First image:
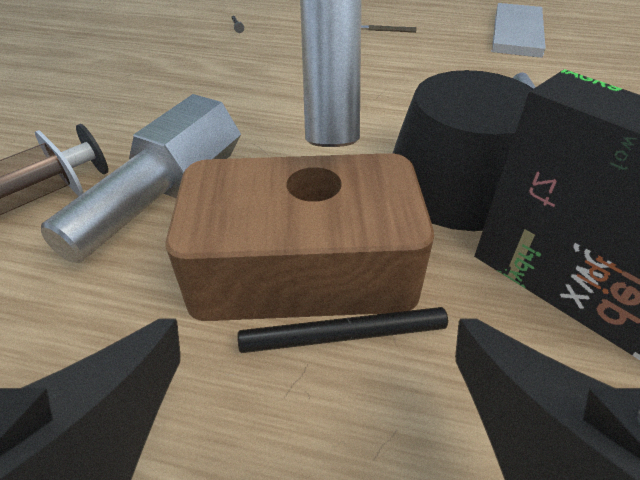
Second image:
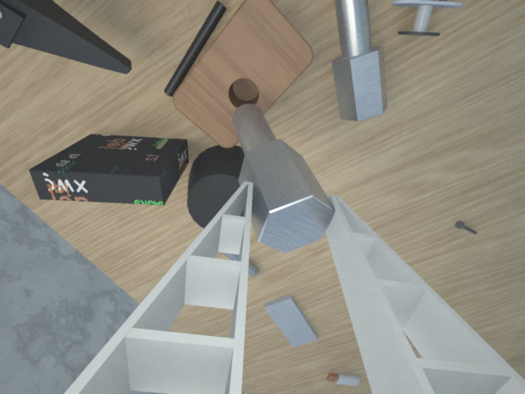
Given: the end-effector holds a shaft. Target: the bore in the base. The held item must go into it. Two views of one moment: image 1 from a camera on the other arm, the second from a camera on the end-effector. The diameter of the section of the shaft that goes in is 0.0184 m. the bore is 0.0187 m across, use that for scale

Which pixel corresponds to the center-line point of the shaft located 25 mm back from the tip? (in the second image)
(257, 139)

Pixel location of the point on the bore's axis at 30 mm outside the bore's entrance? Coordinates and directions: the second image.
(240, 104)

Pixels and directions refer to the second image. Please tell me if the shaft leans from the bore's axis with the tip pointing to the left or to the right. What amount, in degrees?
15° left

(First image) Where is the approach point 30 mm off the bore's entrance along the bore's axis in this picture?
(312, 102)

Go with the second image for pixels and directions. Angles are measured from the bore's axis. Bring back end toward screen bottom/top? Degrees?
Toward screen top, 14°

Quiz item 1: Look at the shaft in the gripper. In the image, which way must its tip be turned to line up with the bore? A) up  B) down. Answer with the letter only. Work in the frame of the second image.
B

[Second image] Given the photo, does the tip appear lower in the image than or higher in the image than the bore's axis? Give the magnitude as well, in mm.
11.3 mm lower

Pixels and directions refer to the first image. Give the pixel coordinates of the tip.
(332, 141)

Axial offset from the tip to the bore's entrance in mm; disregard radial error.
10.4 mm

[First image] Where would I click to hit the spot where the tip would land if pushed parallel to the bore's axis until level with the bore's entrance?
(332, 166)

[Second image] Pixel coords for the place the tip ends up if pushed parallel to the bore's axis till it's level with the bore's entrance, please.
(247, 113)

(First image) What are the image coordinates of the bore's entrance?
(314, 183)

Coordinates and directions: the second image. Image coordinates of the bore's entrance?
(243, 94)

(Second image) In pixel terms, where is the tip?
(246, 117)

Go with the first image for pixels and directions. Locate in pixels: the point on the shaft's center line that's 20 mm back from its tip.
(331, 79)
